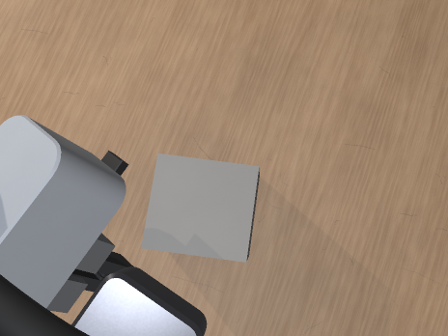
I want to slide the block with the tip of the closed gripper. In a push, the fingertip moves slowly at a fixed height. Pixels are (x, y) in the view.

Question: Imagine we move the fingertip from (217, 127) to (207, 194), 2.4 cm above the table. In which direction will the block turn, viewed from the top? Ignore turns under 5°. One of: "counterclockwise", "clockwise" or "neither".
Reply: neither

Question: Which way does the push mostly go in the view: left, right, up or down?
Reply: down
